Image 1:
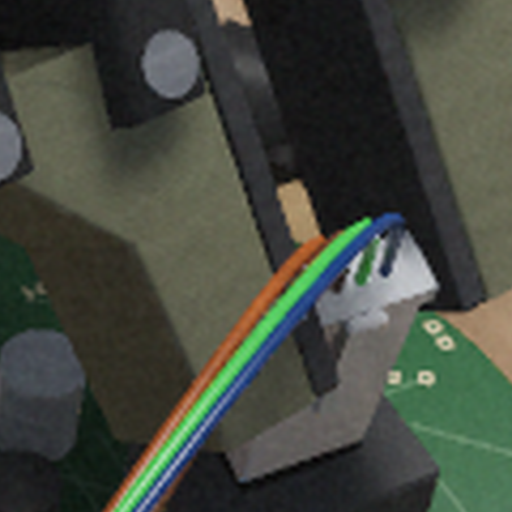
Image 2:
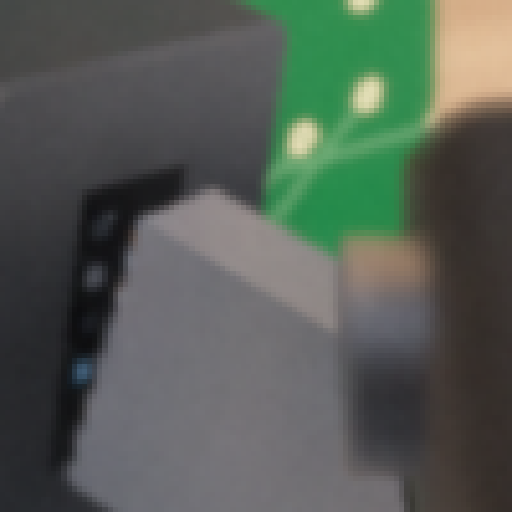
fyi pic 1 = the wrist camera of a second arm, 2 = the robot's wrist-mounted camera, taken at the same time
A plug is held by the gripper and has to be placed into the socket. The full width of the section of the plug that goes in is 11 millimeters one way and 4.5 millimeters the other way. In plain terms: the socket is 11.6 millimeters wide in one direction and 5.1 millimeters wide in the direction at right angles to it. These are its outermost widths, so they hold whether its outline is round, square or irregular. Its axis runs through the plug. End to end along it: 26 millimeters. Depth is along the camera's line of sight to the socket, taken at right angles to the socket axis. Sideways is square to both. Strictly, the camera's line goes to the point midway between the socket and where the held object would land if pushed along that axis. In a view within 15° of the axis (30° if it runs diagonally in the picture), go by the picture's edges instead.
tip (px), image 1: x=289, y=438
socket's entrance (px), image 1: x=287, y=447
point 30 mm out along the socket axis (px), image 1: x=350, y=183
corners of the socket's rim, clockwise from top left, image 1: x=210, y=448, x=330, y=402, x=363, y=447, x=242, y=494
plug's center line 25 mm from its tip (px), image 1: x=346, y=288
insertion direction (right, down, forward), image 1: [-0.14, 0.78, 0.60]
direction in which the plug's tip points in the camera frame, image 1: [-0.15, 0.61, 0.78]
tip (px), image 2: x=135, y=330
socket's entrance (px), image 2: x=117, y=318
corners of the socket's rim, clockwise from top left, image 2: x=81, y=191, x=186, y=162, x=150, y=436, x=47, y=474
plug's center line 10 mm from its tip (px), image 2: x=356, y=469
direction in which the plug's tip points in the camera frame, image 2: [-0.79, -0.36, 0.50]
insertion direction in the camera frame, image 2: [-0.66, -0.27, 0.70]
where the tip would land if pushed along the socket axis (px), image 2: x=116, y=317
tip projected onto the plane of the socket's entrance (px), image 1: x=287, y=447
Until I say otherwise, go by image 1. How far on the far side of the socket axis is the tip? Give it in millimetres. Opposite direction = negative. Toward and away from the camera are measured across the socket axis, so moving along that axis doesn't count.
0.1
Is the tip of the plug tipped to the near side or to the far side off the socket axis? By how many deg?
far side, 14°
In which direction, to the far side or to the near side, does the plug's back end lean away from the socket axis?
near side
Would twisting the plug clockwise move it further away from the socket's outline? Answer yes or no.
Yes
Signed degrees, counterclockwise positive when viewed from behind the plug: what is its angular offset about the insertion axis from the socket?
-5
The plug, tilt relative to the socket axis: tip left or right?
left
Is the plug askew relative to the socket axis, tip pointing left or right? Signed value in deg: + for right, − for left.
-3
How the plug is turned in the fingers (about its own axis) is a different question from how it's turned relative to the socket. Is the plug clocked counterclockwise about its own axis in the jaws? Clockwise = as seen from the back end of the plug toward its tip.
no
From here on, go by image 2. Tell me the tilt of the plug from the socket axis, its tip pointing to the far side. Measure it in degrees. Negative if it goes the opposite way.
-14
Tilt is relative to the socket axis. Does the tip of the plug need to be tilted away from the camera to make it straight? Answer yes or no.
yes
